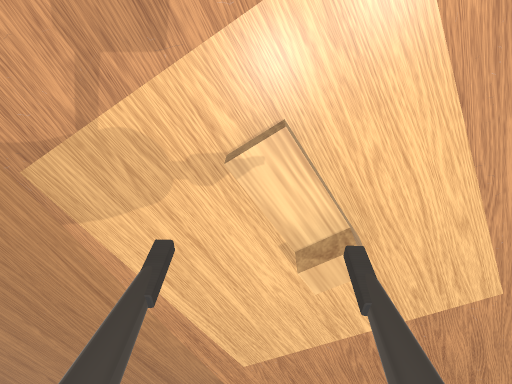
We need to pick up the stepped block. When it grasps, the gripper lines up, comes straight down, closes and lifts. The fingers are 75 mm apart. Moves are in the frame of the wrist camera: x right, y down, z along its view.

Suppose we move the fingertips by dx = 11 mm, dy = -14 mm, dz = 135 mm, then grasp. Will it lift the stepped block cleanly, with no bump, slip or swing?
No

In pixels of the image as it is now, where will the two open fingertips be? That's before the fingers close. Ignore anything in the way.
(228, 202) and (311, 205)

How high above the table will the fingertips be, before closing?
10 mm

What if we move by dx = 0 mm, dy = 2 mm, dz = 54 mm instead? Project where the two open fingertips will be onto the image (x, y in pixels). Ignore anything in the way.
(198, 232) and (318, 236)

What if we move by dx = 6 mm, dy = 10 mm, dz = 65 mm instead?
(211, 242) and (323, 246)

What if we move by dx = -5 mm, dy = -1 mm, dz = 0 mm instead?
(164, 243) and (333, 248)

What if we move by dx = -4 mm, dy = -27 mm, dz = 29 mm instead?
(181, 185) and (319, 190)
